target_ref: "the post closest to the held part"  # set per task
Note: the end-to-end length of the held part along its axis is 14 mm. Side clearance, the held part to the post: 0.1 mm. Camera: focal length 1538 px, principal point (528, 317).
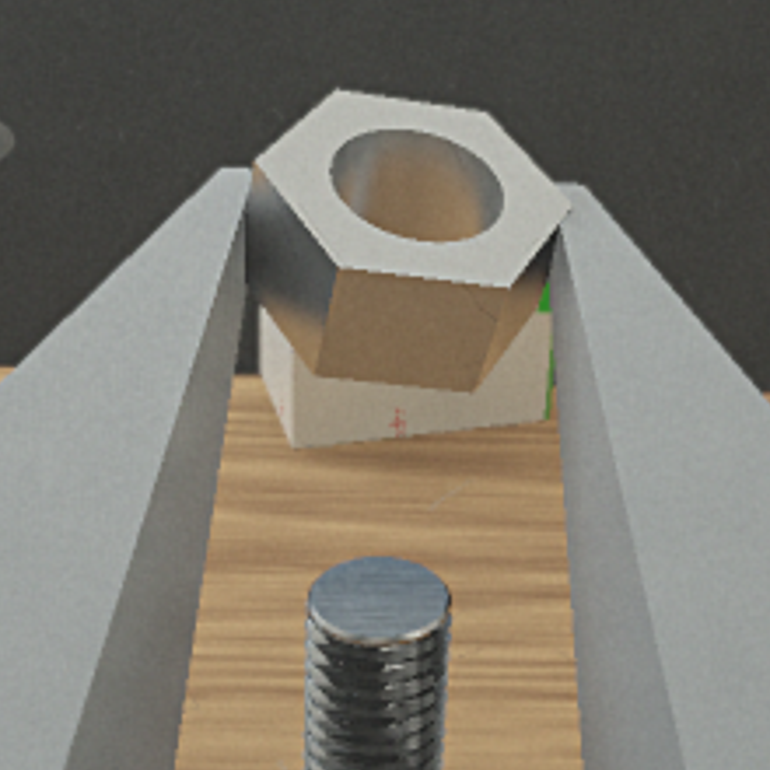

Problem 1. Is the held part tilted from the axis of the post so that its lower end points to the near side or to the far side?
far side

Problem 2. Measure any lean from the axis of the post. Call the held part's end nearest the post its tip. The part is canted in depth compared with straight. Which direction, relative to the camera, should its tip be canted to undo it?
Toward the camera

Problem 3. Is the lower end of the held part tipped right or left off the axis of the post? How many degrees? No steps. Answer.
left, 9°

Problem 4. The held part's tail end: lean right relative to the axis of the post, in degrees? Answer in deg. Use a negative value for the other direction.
+9

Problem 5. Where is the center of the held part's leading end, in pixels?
(389, 292)

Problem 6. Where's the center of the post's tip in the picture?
(379, 595)

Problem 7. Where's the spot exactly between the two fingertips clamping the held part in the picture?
(403, 198)

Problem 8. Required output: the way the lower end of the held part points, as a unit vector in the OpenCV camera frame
[-0.25, 0.72, 0.65]

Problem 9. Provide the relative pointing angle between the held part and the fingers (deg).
80°

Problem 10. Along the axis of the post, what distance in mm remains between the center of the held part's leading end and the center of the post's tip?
36 mm

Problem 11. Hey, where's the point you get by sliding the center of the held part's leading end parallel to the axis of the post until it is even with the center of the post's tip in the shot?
(379, 595)
